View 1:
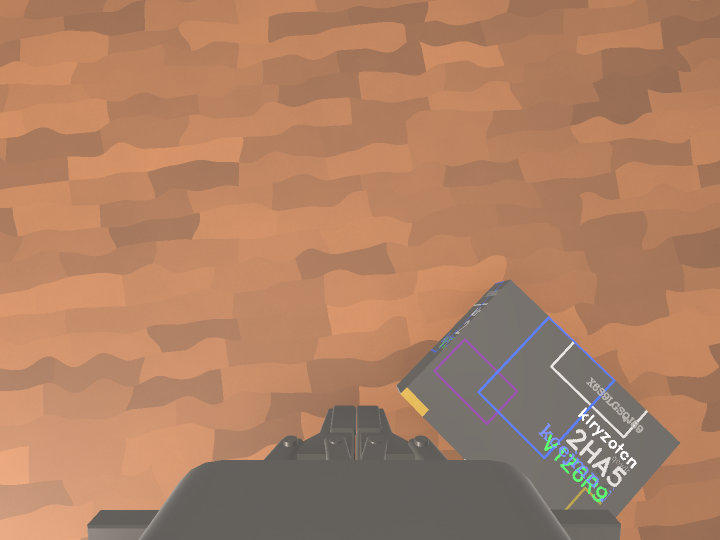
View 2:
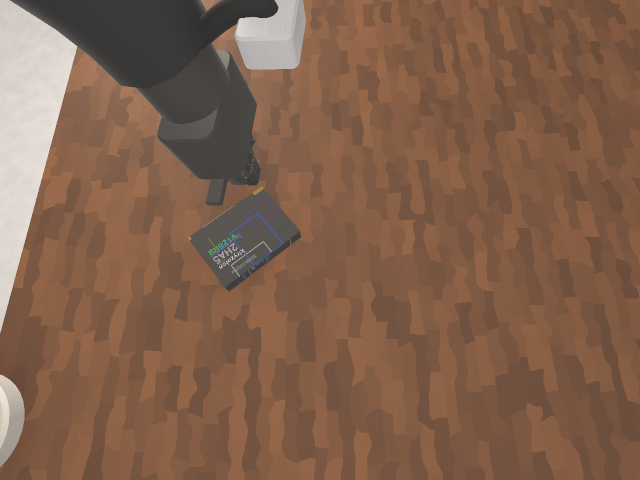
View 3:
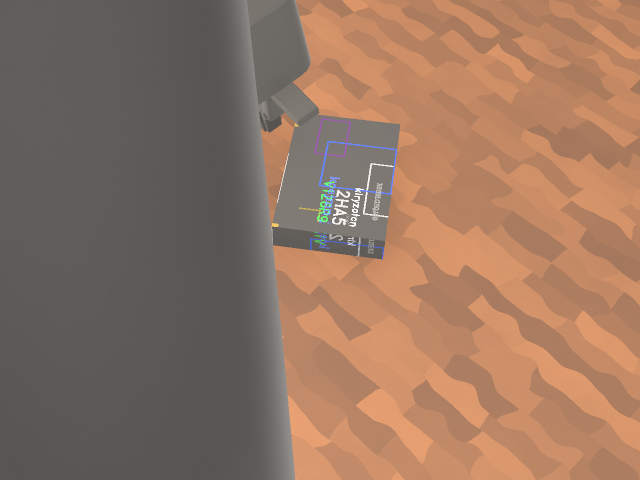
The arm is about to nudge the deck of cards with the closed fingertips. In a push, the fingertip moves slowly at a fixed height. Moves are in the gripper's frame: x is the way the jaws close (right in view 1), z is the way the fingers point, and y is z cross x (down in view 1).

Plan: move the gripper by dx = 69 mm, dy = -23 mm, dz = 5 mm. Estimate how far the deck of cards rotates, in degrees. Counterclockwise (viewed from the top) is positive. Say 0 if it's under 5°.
-46
